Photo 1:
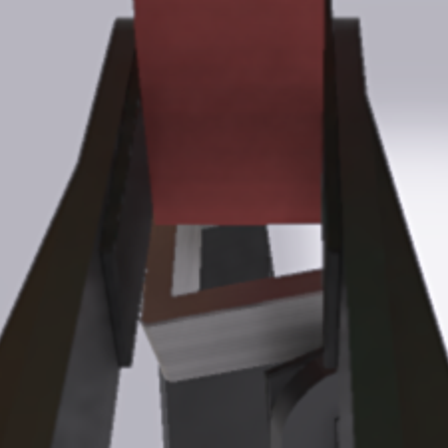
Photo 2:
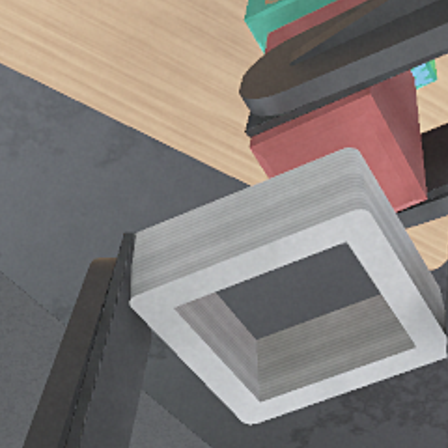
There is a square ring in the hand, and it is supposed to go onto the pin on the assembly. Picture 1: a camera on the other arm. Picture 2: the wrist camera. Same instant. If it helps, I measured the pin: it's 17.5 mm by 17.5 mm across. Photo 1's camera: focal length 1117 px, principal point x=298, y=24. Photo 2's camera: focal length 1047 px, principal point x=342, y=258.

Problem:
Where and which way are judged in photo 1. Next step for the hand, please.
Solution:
Tilt the square ring's back end 13° to the left, pivoting on its leading end. Roll it 2° anticlockwise, as seen from its back end. Shift the square ring 2.0 mm to the left and 6.9 mm nearer to the camera. Then slide it straight on.
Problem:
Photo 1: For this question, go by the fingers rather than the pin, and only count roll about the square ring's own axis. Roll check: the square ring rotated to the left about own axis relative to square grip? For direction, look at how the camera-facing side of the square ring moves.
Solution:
yes
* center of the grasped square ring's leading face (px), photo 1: x=259, y=215
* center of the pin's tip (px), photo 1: x=241, y=179
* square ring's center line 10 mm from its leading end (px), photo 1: x=278, y=270
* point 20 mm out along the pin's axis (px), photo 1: x=246, y=298
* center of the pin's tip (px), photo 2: x=339, y=179
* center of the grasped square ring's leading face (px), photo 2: x=293, y=265
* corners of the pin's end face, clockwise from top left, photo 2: x=264, y=158, x=364, y=113, x=412, y=200, x=316, y=240
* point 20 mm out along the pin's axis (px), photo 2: x=337, y=271
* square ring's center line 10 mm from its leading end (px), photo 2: x=299, y=327
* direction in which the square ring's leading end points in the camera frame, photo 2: [-0.11, -0.73, 0.68]
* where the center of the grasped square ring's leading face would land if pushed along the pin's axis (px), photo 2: x=298, y=208
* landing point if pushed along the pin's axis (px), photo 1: x=257, y=138
